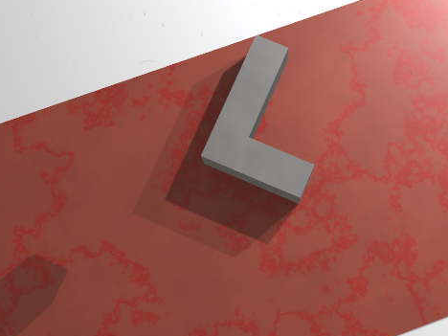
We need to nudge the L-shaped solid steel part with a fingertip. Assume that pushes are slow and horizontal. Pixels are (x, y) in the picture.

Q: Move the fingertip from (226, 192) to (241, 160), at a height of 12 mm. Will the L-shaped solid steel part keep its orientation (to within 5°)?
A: Yes
